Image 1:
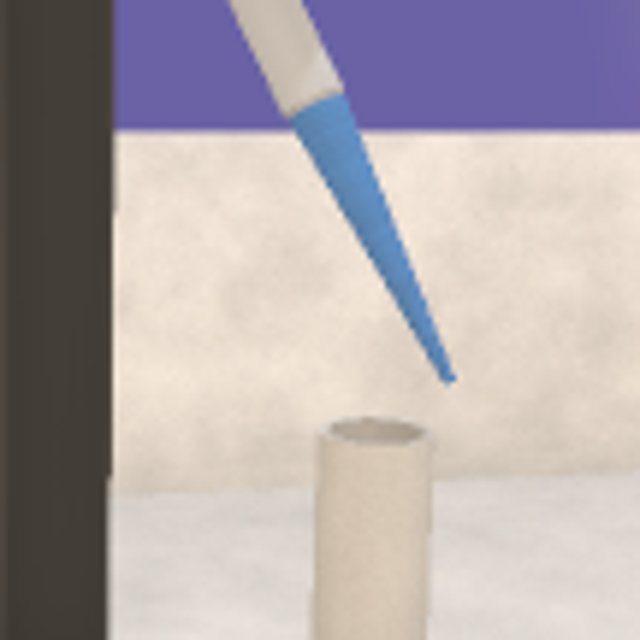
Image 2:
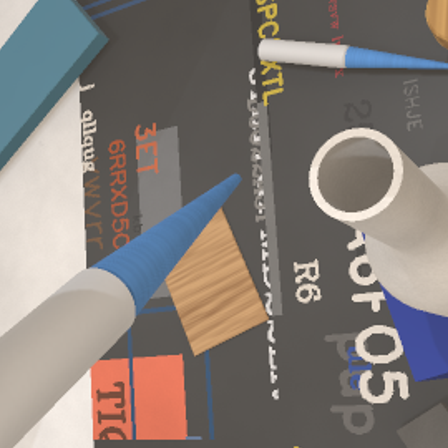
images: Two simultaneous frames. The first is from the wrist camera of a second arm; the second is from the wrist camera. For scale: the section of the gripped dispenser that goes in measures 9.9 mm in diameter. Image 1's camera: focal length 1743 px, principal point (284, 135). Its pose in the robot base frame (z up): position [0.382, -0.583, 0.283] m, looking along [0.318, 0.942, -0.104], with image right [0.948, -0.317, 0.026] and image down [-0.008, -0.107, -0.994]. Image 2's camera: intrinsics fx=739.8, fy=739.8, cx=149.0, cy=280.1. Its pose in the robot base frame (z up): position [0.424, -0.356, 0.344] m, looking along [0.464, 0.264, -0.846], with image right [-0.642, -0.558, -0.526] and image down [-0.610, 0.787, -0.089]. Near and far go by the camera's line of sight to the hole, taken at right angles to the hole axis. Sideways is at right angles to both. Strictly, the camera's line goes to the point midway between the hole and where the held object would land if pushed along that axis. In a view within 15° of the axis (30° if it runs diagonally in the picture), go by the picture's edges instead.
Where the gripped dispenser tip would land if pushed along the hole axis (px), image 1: (450, 401)
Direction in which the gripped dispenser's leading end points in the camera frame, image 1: [0.42, 0.88, -0.20]
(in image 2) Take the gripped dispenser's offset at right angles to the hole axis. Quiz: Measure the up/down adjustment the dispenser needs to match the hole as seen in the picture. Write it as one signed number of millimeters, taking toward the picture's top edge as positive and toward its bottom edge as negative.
+11.2 mm
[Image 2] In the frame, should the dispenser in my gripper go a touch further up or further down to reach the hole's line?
up
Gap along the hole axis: 2.8 mm
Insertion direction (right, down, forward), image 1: [-0.03, 0.99, 0.10]
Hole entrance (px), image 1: (375, 430)
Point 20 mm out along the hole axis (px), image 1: (380, 294)
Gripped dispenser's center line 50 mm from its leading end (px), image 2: (100, 304)
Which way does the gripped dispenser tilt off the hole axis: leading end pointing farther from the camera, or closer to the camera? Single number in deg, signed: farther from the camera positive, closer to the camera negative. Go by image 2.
+18.4
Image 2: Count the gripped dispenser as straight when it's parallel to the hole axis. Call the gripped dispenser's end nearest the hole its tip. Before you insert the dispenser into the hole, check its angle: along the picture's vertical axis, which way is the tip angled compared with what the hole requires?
Up
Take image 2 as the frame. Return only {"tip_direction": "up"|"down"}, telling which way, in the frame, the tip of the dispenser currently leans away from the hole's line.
{"tip_direction": "up"}
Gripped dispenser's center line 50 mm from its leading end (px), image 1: (312, 99)
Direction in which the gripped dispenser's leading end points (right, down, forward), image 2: [0.47, -0.45, 0.76]
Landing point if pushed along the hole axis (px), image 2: (242, 181)
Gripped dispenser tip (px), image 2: (236, 178)
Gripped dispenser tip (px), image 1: (450, 383)
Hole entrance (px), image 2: (354, 174)
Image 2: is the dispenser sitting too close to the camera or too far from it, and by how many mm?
too far from the camera, 18.7 mm
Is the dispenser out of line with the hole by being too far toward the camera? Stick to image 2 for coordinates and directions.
No
